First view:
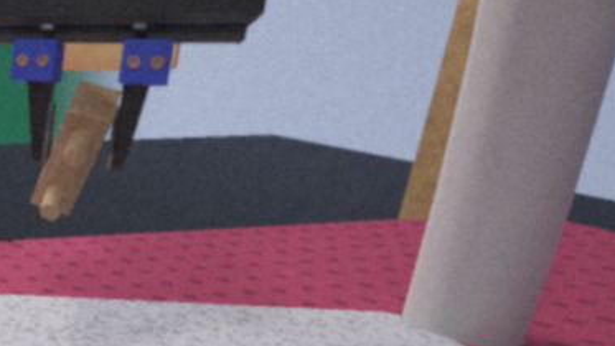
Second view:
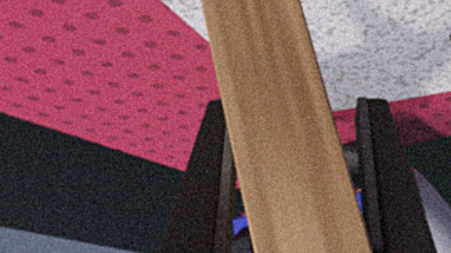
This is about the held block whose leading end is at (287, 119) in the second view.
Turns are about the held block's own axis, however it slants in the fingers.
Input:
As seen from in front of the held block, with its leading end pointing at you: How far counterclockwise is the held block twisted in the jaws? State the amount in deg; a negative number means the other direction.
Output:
-16
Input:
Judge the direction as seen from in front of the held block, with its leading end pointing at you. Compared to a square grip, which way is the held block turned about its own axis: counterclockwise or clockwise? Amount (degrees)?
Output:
clockwise, 16°
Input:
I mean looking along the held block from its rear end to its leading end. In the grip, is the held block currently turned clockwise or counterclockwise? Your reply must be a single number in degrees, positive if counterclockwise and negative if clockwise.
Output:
+16
